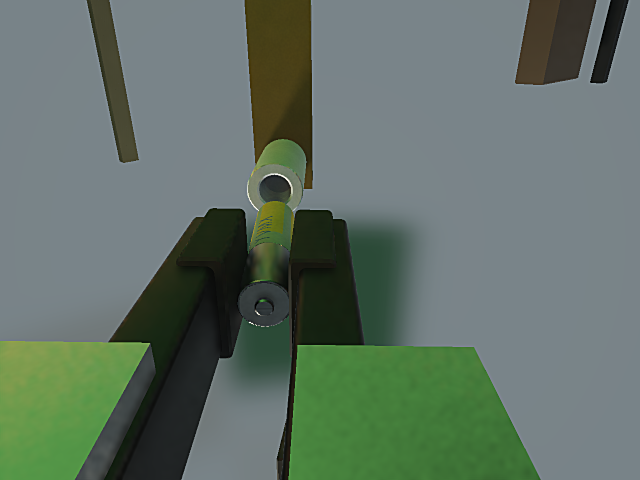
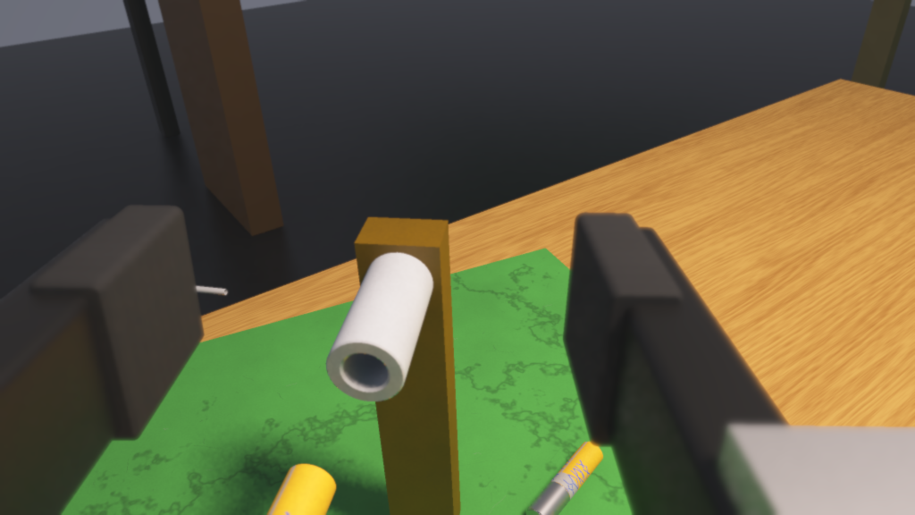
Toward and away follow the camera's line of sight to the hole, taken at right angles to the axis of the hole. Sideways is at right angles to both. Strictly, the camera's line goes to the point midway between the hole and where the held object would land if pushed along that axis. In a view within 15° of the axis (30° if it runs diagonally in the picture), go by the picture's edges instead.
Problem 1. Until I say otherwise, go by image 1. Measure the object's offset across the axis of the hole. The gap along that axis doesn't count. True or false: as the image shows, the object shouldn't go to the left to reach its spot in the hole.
False

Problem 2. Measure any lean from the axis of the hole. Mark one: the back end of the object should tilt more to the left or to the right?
left

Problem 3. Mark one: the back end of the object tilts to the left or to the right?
right

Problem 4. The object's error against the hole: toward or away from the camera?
Toward

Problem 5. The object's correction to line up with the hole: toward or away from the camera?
Away
